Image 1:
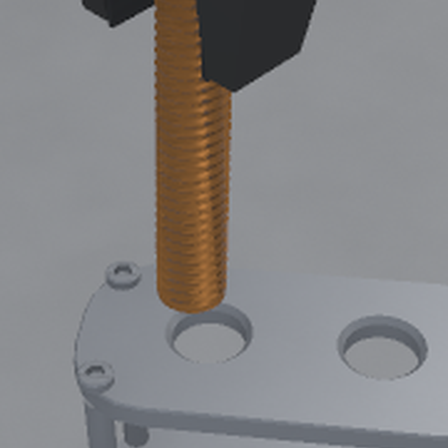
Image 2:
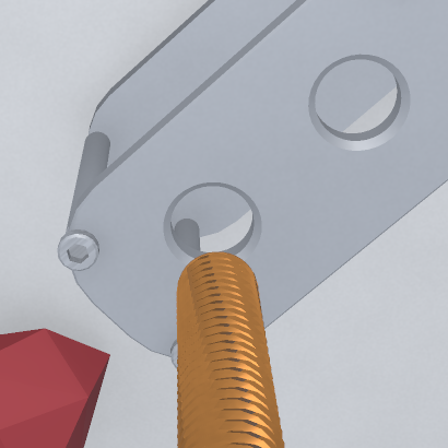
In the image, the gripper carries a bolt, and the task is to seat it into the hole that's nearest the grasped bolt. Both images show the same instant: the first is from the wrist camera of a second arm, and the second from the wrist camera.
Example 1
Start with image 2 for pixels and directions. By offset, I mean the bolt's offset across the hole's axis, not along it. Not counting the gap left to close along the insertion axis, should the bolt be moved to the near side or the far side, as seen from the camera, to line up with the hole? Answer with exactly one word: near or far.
near

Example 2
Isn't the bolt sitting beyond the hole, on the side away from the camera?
Yes

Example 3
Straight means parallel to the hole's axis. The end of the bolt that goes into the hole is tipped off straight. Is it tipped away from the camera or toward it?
away
